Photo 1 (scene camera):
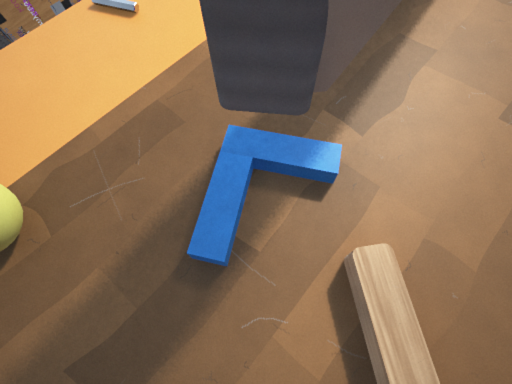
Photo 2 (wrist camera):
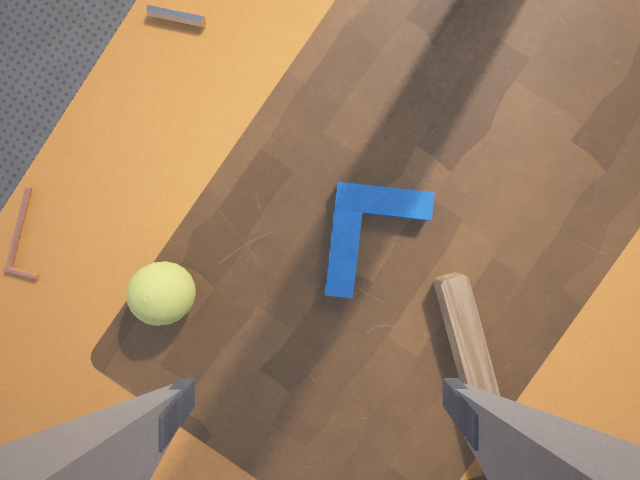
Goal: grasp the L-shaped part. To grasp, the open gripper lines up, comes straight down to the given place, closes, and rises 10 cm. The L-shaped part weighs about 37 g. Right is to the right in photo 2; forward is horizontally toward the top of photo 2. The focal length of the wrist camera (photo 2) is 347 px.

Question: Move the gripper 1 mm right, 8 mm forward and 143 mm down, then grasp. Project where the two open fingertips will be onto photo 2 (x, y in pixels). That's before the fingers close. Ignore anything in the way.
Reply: [261, 297] and [377, 297]

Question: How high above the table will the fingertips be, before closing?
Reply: 9 mm

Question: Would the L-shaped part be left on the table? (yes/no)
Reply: yes

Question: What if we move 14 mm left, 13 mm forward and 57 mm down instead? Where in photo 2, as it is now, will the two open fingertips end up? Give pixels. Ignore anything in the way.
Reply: [207, 318] and [377, 318]

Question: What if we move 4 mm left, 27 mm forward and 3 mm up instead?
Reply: [181, 319] and [434, 319]
